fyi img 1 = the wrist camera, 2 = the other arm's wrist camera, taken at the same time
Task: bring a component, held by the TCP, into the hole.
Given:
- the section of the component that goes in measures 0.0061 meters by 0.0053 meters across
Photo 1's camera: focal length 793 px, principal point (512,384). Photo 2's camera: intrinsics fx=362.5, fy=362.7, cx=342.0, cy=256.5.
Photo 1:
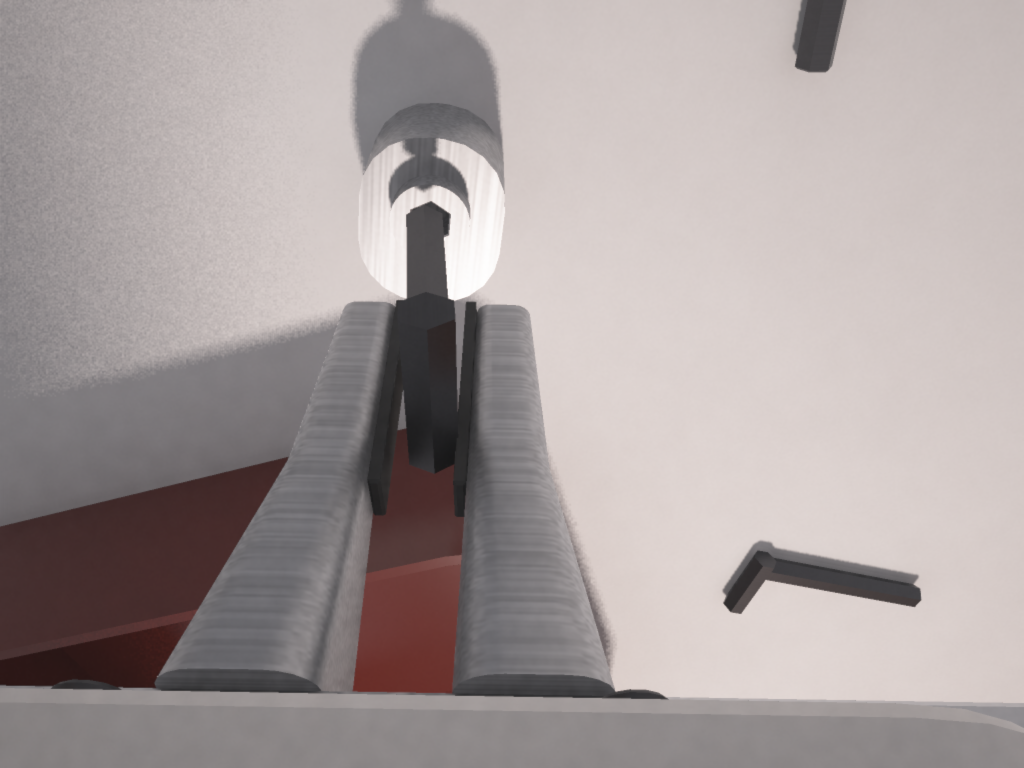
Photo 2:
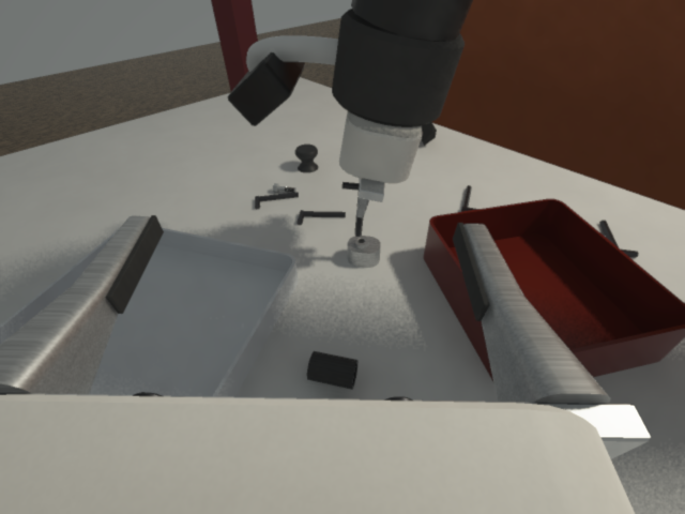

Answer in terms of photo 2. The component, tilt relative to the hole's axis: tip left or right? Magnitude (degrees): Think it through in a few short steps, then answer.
Tip at (358,235)
10 mm back along its center line: (358,225)
If it were straight, that would be at (358,225)
The difference has a component of 0.8 px right
At about 1.19 px/mm, that's 0.8 / 1.19 = 0.7 mm
Its rear end leans asin(0.7 / 10) = 4° that way, so its tip points left
Final answer: 4° left
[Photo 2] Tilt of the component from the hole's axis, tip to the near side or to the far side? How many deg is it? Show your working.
Tip at (358,235)
10 mm back along its center line: (358,225)
If it were straight, that would be at (358,225)
The difference has a component of 0.6 px to the far side
At about 0.73 px/mm, that's 0.6 / 0.73 = 0.8 mm
Its rear end leans asin(0.8 / 10) = 5° that way, so its tip points to the near side
Final answer: 5° to the near side
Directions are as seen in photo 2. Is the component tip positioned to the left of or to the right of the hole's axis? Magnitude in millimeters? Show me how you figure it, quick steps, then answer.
Tip at (358,235), hole at (361,240)
Gap along the axis ≈ 6.0 mm
Pushed straight in, it lands at (358,240)
Its miss has a component of 3.4 px left
Scale that way ≈ 1.16 px/mm
Offset = 3.4 / 1.16 = 2.9 mm
Final answer: 2.9 mm left
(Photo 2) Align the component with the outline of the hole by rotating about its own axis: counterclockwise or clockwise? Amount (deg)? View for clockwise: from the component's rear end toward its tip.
6° clockwise
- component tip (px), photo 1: (424,221)
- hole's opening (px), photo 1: (429,222)
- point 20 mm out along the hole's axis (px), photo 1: (420,286)
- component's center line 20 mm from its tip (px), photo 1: (427,297)
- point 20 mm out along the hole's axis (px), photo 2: (361,222)
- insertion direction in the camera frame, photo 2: [0.02, 0.74, 0.67]
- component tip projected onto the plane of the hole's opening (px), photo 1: (427,205)
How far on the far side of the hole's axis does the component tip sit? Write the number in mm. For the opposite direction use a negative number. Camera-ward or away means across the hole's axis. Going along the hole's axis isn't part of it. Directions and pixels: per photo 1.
-2.9
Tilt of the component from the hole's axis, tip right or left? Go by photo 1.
left
